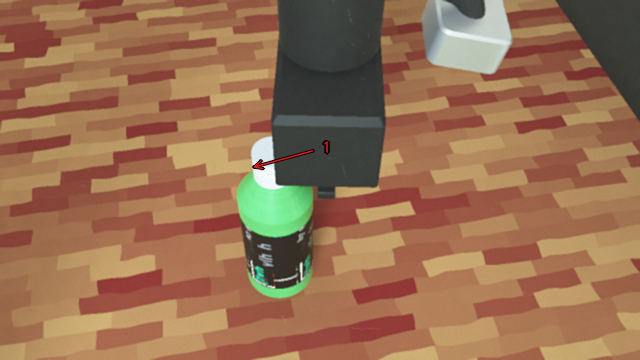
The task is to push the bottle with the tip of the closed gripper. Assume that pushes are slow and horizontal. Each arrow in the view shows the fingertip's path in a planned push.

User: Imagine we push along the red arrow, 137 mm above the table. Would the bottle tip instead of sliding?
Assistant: Yes.
